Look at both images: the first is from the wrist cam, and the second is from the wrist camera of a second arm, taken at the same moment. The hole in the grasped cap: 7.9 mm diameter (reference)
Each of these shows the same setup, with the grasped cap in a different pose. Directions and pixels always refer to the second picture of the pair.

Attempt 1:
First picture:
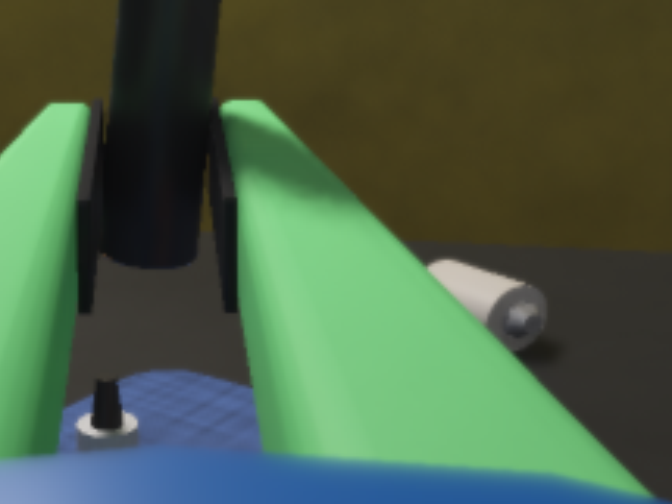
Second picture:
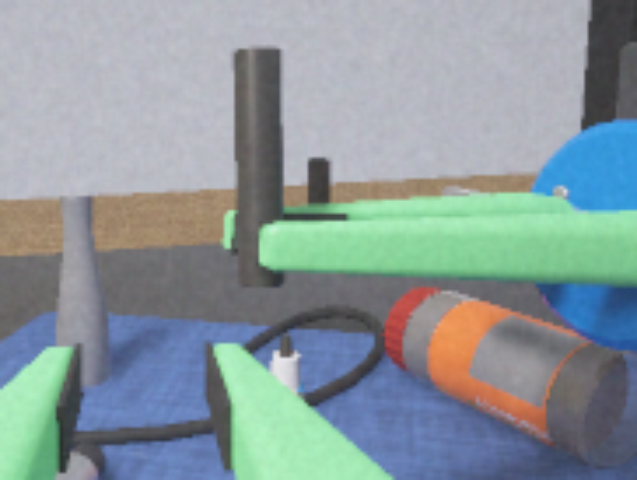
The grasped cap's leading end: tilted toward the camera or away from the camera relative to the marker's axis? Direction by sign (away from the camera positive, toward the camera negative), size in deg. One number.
-7
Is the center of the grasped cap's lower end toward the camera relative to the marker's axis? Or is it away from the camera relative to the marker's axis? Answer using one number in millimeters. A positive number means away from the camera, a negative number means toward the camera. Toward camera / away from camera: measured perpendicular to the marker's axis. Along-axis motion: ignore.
1.8
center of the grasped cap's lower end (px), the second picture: (261, 284)
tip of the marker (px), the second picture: (286, 335)

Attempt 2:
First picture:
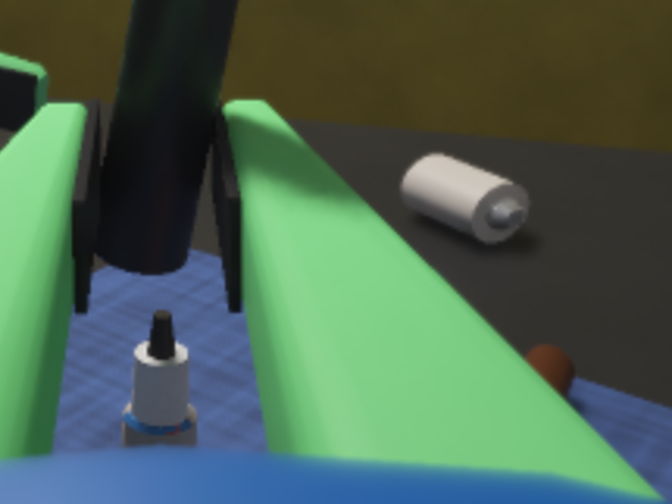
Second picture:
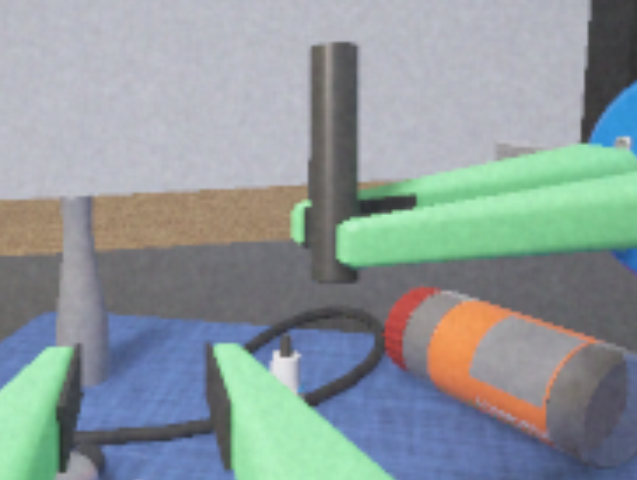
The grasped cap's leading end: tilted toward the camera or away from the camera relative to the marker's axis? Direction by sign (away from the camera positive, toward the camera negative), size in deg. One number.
-10
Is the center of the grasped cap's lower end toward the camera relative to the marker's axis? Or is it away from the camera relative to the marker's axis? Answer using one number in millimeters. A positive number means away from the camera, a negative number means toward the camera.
3.2
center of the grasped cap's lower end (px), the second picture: (334, 281)
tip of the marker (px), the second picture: (286, 335)

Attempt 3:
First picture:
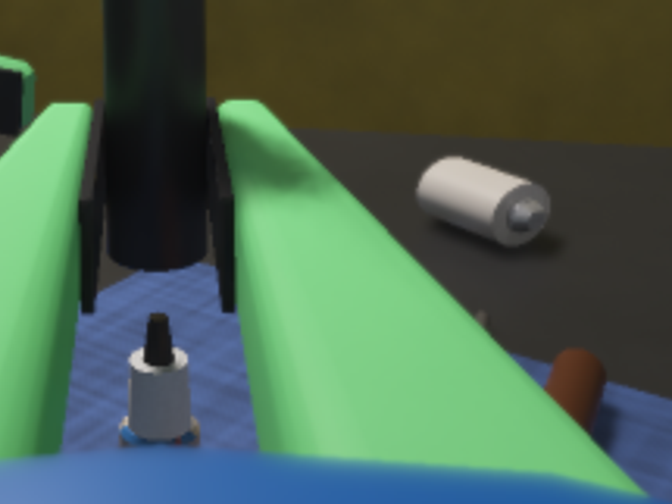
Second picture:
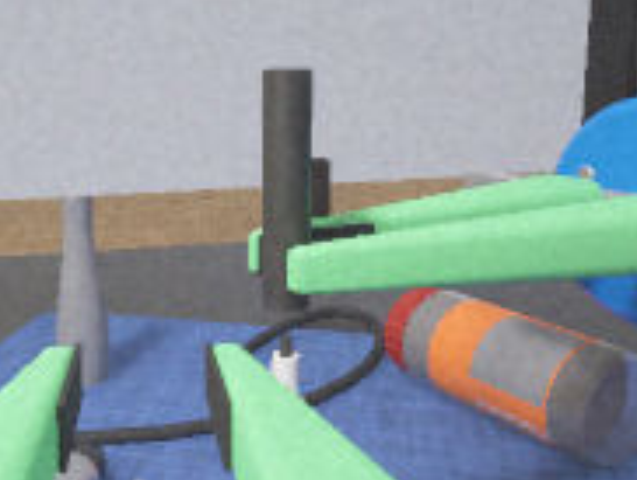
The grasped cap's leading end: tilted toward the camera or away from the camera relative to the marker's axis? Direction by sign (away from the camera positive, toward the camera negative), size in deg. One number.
0
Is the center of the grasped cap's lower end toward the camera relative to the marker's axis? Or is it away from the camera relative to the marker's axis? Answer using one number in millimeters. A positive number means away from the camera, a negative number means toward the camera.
0.0
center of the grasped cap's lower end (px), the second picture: (286, 305)
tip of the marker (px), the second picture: (286, 335)

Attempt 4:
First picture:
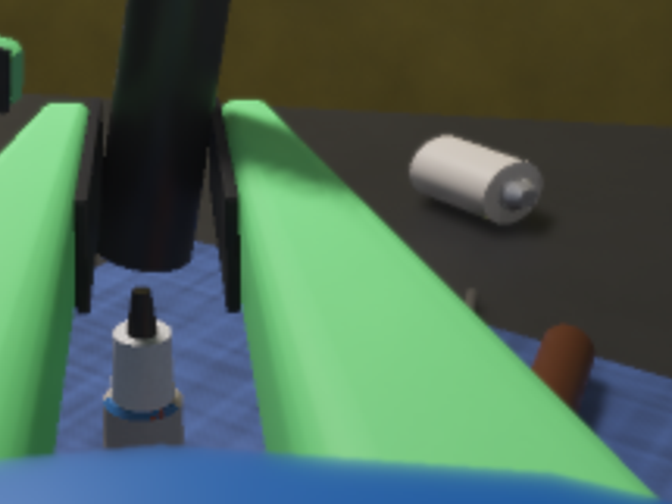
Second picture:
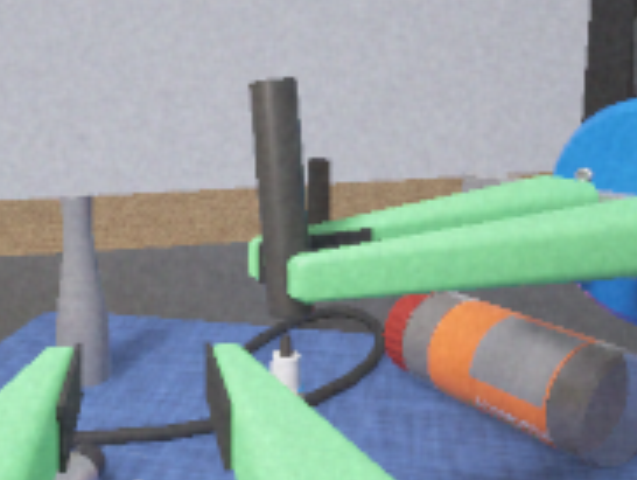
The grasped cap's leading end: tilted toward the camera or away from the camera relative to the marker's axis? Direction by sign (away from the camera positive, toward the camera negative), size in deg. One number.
-8
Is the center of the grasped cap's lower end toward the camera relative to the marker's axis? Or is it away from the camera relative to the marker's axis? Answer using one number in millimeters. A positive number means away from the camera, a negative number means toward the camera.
0.8
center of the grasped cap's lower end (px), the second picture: (291, 314)
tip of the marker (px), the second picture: (286, 335)

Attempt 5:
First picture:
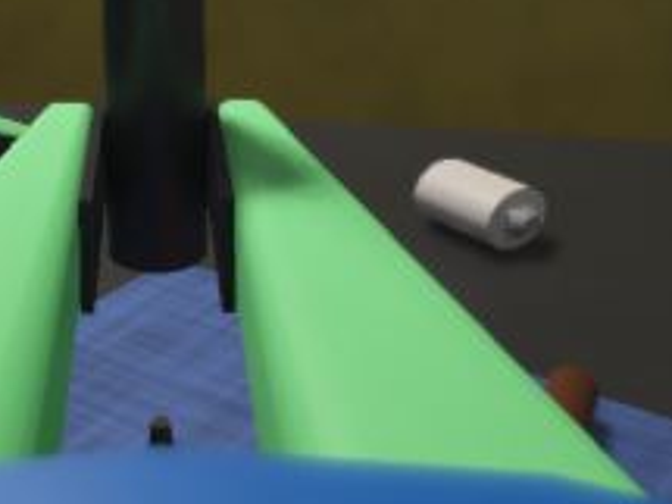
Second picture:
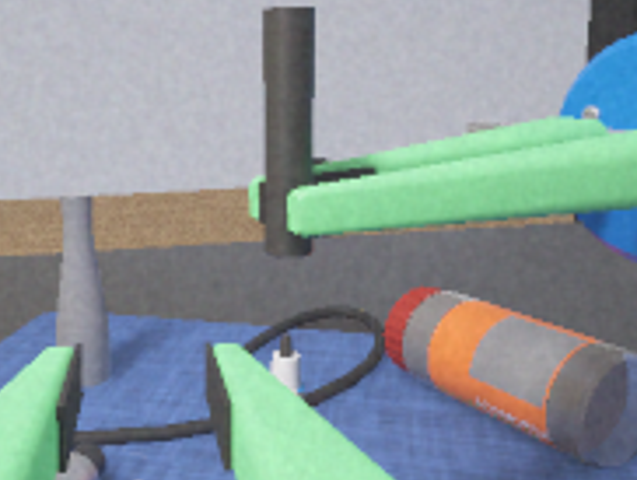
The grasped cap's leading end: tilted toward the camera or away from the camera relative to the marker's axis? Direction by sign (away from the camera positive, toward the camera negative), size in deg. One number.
0
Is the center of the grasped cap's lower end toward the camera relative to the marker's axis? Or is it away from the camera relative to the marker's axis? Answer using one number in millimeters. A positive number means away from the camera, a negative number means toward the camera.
0.1
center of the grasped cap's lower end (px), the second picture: (287, 252)
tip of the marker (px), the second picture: (286, 335)

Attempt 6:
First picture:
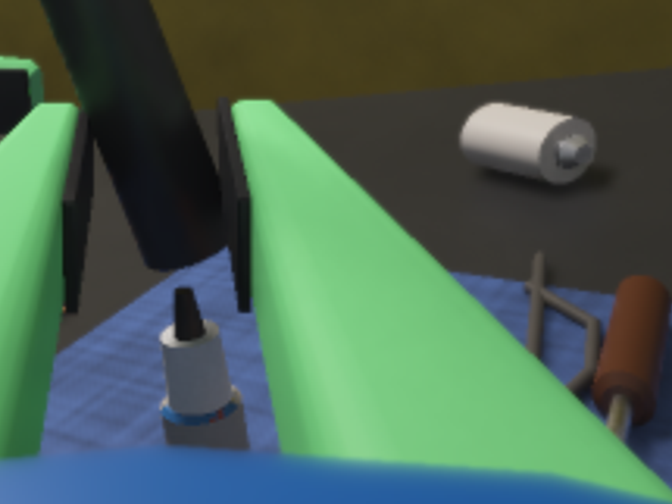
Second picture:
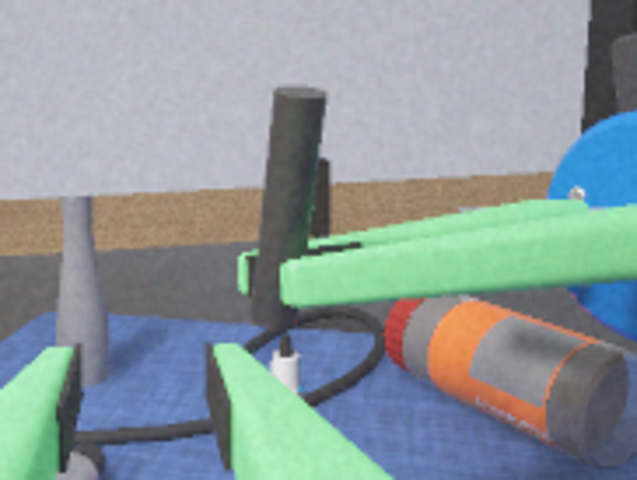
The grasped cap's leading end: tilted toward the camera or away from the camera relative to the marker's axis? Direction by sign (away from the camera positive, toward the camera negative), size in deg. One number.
11
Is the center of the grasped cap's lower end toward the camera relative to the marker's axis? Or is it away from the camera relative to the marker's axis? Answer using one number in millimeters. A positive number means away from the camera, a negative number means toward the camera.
0.2
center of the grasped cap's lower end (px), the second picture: (273, 319)
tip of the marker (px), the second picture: (286, 335)
